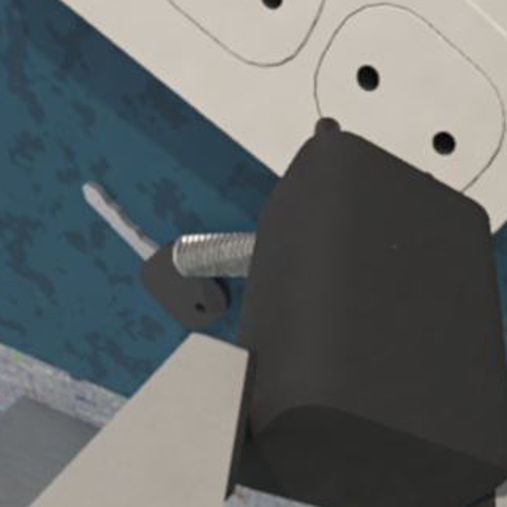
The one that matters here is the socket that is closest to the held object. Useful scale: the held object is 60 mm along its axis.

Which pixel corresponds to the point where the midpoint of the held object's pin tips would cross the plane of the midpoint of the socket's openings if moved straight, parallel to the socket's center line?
(416, 108)
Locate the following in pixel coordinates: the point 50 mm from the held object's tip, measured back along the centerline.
(369, 400)
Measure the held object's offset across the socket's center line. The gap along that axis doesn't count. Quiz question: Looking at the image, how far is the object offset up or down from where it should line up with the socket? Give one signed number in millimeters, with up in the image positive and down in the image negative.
+0.8 mm
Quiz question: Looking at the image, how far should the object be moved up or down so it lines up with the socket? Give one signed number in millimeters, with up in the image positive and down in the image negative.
-0.8 mm
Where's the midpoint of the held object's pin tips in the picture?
(377, 154)
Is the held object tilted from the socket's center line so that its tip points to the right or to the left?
Left
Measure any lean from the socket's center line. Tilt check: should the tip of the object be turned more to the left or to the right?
right
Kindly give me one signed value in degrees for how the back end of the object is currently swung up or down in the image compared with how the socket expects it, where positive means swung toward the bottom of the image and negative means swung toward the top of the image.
+11.6°
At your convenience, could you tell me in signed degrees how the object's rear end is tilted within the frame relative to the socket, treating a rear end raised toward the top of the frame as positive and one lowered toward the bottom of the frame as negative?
-11.6°
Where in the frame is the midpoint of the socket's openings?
(406, 111)
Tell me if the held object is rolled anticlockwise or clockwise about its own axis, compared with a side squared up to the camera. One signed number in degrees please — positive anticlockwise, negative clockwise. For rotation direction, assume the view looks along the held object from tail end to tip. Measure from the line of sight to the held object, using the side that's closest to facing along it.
-30.6
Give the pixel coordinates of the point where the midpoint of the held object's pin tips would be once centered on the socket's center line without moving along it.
(366, 157)
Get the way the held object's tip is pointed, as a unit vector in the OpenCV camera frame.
[0.01, -0.81, 0.59]
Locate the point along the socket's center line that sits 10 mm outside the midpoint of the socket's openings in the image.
(389, 130)
